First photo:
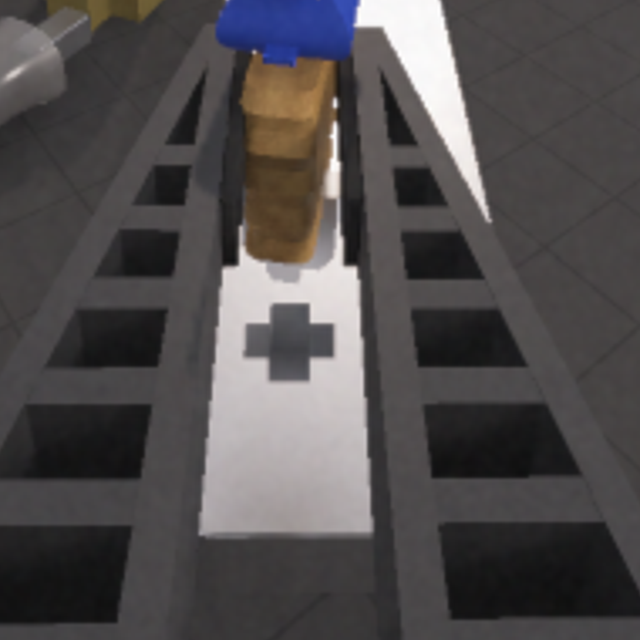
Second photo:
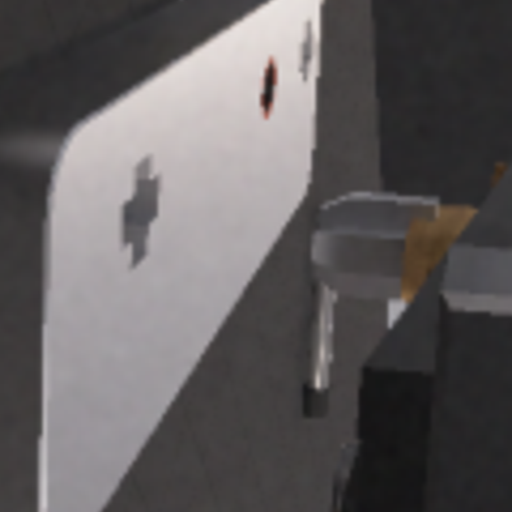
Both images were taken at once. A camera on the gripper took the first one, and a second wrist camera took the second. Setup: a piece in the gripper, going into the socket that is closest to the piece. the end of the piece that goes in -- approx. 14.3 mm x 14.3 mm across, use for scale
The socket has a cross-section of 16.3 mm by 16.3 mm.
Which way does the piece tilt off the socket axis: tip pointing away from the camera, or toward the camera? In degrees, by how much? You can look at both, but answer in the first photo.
0°
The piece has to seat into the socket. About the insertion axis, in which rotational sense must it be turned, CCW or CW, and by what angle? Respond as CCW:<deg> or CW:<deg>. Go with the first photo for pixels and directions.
CCW:9
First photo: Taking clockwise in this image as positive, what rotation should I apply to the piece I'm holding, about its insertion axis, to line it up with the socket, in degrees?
-9°
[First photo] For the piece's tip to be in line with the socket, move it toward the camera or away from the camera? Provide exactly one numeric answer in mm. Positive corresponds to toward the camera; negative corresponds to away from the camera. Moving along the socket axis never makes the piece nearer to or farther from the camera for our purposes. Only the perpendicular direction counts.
-5.8
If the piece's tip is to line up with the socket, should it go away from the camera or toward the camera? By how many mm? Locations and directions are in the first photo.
Away, 5.8 mm
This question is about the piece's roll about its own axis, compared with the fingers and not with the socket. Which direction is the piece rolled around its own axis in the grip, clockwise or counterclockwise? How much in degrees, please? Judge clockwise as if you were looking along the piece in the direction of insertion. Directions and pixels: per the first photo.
Clockwise, 9°
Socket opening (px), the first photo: (289, 340)
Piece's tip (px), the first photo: (291, 257)
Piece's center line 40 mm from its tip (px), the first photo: (294, 52)
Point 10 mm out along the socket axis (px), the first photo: (290, 302)
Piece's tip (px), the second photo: (318, 240)
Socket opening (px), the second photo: (141, 211)
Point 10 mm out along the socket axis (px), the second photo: (207, 216)
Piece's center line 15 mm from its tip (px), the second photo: (421, 249)
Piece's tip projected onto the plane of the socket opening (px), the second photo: (127, 224)
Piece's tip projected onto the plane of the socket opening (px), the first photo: (289, 369)
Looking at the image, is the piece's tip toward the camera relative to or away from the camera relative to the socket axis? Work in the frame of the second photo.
Toward
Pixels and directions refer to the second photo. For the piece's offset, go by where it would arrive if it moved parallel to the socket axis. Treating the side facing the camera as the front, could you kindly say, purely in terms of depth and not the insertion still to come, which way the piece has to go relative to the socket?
Toward the back
